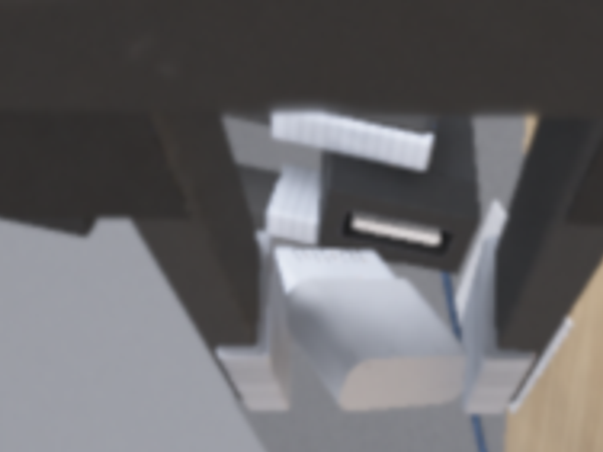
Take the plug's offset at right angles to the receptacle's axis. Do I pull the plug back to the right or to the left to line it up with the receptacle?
right

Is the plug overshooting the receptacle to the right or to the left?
left

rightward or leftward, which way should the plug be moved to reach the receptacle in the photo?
rightward

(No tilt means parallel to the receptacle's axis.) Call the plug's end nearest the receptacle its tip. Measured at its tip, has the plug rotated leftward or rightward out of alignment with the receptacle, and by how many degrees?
Leftward, 28°

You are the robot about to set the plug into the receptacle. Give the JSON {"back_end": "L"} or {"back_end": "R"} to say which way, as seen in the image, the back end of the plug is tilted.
{"back_end": "R"}

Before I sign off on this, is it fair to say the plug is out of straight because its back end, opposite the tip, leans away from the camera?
No

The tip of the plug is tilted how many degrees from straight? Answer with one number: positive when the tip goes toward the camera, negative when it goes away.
-5°

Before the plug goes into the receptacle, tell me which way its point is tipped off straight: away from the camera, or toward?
Away

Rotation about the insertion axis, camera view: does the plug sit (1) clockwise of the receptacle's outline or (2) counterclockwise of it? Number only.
1

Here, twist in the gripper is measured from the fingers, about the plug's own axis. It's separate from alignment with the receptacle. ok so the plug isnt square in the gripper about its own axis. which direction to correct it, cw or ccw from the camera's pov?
ccw

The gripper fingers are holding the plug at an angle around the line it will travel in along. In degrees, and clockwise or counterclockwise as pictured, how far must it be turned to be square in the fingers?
21 degrees, counterclockwise

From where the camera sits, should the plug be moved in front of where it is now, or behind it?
behind

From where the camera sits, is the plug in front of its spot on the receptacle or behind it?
in front
